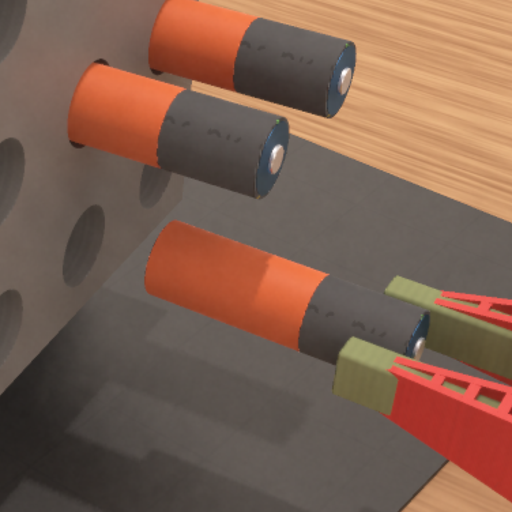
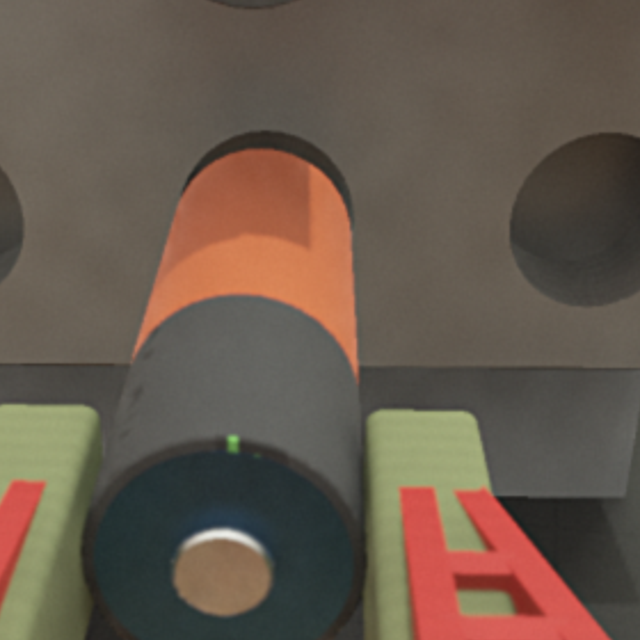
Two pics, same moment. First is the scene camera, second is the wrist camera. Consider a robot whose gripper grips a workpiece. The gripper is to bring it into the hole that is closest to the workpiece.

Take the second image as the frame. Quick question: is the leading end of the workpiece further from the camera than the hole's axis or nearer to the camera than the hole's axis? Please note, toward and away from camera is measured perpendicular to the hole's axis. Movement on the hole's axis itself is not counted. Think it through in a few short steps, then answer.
The second image: leading end at [261, 238], hole at [266, 221]
The first image: leading end at [162, 256], hole at [84, 246]
Let g be the gap along the axis, d the offset away from the second image's camera, and s the offset to the right in the second image
s ≈ -0.4 mm
In the second image it looks 2.0 mm out along the axis: 0.3 g + 0.95 d = 2.0
In the first image it looks 20.5 mm out along the axis: 0.93 g + 0.21 d + 0.31 s = 20.5
Solving: g = 23.4 mm, d = -5.3 mm
So: Nearer
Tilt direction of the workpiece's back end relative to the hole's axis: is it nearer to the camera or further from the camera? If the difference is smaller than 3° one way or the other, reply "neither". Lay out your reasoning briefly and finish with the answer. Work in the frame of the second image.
If it were straight, the workpiece would be seen about 18° from end-on
It's seen about 19° from end-on
Its back end leans 19 - 18 = 1° further from the camera, so its leading end points nearer to the camera
So: neither
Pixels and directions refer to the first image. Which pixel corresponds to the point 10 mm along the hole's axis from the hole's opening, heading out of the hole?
[116, 257]
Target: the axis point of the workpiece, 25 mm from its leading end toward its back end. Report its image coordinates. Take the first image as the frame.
[248, 288]
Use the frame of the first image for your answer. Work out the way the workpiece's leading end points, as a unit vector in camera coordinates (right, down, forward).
[-0.84, -0.33, 0.44]
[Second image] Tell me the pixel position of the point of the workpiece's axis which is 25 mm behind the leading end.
[252, 321]
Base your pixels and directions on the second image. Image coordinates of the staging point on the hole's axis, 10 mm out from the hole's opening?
[264, 244]
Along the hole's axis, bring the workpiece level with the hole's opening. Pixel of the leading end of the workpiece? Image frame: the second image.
[266, 182]
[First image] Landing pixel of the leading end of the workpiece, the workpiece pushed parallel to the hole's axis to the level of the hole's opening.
[84, 230]
